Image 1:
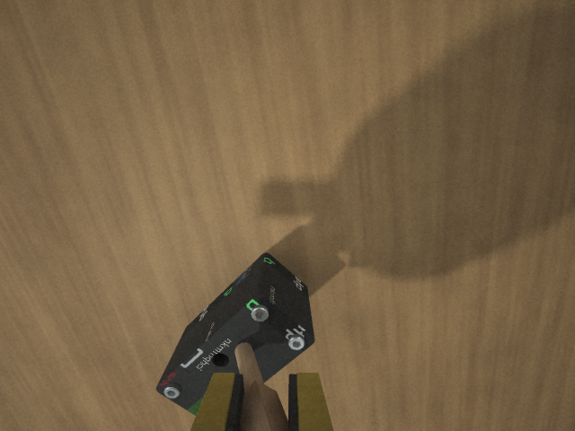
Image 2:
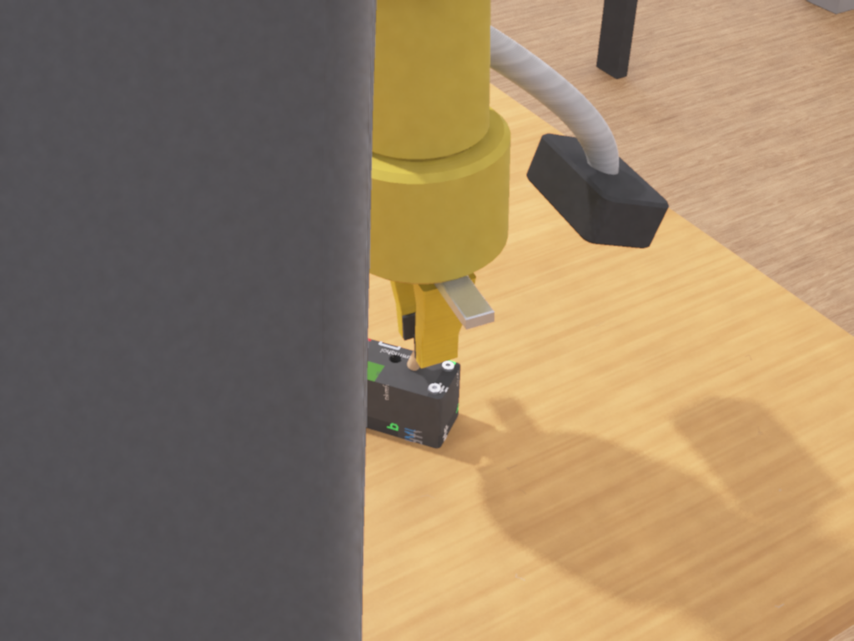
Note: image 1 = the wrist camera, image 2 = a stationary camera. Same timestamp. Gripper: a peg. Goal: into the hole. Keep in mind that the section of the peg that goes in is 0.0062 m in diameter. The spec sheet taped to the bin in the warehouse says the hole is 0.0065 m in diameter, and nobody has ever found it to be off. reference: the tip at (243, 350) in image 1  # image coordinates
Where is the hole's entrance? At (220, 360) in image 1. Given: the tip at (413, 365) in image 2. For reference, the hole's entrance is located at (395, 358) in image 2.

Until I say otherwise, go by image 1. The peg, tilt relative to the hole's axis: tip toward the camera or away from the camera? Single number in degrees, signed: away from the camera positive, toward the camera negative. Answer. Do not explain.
14
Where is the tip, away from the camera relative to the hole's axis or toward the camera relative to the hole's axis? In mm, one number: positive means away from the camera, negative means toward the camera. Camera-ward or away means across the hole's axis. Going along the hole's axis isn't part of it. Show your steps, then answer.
Image 1: tip at (243, 350), hole at (220, 360)
Image 2: tip at (413, 365), hole at (395, 358)
Let g be the gap along the axis, d the offset away from image 1's camera, and s the offset to the right in image 1
s ≈ 7.4 mm
In image 1 it looks -4.6 mm out along the axis: 0.74 g + 0.67 d - 0.03 s = -4.6
In image 2 it looks 8.7 mm across the axis (right is positive): -0.99 d + 0.12 s = 8.7
Solving: g = 1.2 mm, d = -7.9 mm
=> -7.9
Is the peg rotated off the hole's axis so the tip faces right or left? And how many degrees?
Left, 16°
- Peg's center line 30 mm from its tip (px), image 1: (263, 420)
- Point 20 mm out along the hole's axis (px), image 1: (205, 413)
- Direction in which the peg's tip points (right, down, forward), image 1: [-0.32, -0.15, 0.94]
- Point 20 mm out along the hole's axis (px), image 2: (395, 327)
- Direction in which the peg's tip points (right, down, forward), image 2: [-0.29, 0.58, 0.76]
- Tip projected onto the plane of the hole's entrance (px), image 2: (413, 367)
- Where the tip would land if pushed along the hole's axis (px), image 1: (243, 347)
